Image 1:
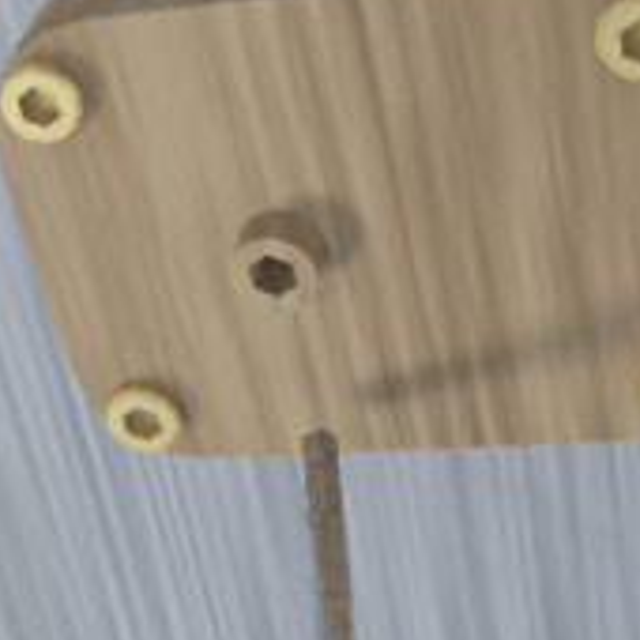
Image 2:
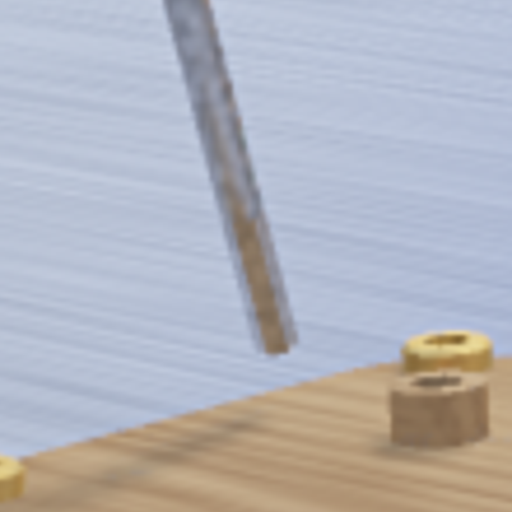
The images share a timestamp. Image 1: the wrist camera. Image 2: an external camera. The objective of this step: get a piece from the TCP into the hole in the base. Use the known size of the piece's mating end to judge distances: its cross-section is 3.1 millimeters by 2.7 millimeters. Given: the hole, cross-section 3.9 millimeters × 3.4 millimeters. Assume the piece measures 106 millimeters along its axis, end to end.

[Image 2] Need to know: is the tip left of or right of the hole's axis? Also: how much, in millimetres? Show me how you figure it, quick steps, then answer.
Tip at (278, 348), hole at (437, 382)
Gap along the axis ≈ 0.4 mm
Pushed straight in, it lands at (278, 354)
Its miss has a component of 156.8 px left
Scale that way ≈ 14.7 px/mm
Offset = 156.8 / 14.7 = 10.7 mm
Answer: Left, 10.7 mm

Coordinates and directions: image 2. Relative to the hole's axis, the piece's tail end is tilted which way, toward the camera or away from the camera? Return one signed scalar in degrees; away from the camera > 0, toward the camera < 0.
-8

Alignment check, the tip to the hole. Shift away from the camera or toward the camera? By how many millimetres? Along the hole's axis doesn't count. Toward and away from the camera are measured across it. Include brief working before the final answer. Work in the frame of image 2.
Image 2: tip at (278, 348), hole at (437, 382)
Image 1: tip at (319, 442), hole at (272, 276)
Let g be the gap along the axis, d the offset away from image 2's camera, and s the offset to the right in image 2
s ≈ -10.7 mm
In image 2 it looks 3.0 mm out along the axis: 0.97 g + 0.22 d = 3.0
In image 1 it looks 11.2 mm out along the axis: 0.61 g + 0.77 d - 0.2 s = 11.2
Solving: g = 0.5 mm, d = 11.4 mm
Answer: Toward, 11.4 mm

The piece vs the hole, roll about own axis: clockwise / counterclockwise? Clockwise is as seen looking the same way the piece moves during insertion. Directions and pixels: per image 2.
Clockwise

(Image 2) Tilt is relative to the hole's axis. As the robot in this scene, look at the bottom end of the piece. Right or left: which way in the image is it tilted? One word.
right

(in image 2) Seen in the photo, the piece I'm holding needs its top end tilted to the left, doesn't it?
No
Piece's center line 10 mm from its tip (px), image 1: (325, 527)
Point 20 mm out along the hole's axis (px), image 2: (419, 84)
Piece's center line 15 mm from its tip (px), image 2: (224, 146)
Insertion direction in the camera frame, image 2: [0.05, 0.94, 0.33]
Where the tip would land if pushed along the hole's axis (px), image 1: (320, 439)

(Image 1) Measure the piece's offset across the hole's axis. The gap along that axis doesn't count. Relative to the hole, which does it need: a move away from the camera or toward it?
toward

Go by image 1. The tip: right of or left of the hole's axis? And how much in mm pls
Right, 6.9 mm

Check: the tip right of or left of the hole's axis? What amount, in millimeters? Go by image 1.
Right, 6.9 mm
